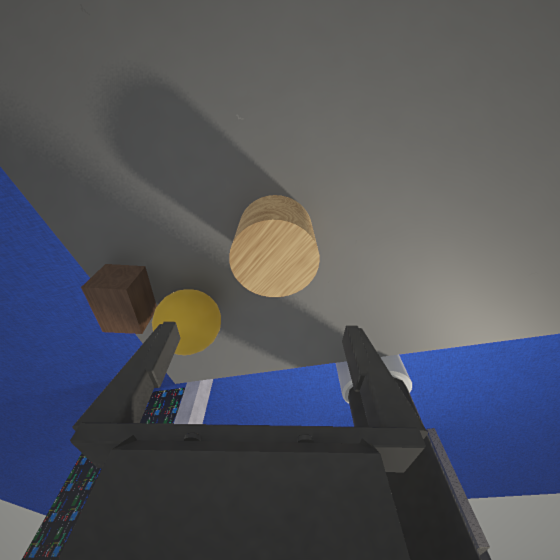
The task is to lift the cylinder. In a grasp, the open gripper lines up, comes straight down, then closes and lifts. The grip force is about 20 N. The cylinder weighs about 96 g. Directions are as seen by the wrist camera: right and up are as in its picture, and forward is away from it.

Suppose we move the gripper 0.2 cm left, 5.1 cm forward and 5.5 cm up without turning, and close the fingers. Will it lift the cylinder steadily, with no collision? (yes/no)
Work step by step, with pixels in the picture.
Open fingertips: (203, 238) and (322, 241)
Their height above the table: 4.1 cm
Way in: clear.
The fingers overlap it by 1.0 cm from their tips.
Width at the pads: 6.0 cm
Once gripped, the pads press on it about 15° from head-on.
Weight: about 96 g
Center of mass: (275, 245), 1.2 cm horizontally from the middle of where it's gripped
The pads can hold that.
Answer: yes
